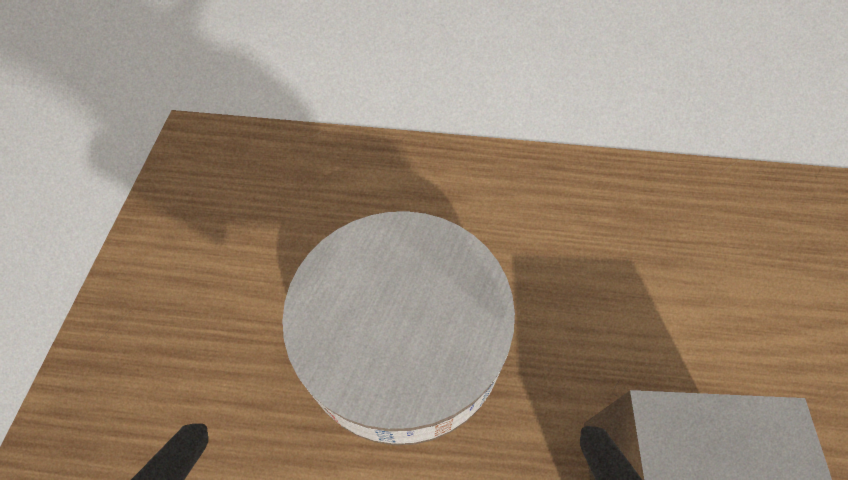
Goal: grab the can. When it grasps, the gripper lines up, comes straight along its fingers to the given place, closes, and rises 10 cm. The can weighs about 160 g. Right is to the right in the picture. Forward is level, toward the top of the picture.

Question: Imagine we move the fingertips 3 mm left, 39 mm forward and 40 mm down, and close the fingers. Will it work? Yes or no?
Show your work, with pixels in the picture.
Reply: Open fingertips: (265, 338) and (526, 340)
Their height above the table: 31 mm
Way in: clear.
The fingers overlap it by 9 mm from their tips.
Width at the pads: 81 mm
Once gripped, the pads press on it about 15° from head-on.
Weight: about 160 g
Center of mass: (400, 324)
The pads can hold that.
Answer: Yes

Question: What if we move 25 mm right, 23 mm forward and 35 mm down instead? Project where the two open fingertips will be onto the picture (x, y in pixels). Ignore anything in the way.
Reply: (333, 380) and (615, 382)

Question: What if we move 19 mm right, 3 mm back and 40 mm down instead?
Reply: (310, 465) and (607, 468)

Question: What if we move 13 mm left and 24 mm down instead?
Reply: (194, 448) and (515, 450)
